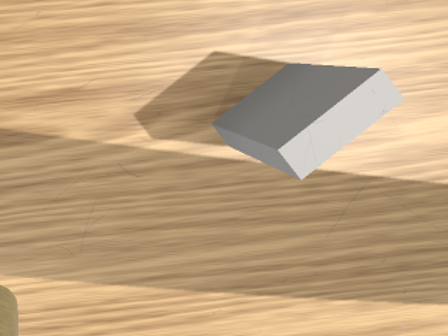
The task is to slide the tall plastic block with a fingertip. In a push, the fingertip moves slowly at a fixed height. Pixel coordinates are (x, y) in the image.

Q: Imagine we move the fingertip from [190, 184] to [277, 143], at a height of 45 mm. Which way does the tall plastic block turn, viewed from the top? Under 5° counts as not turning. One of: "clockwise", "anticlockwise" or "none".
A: anticlockwise
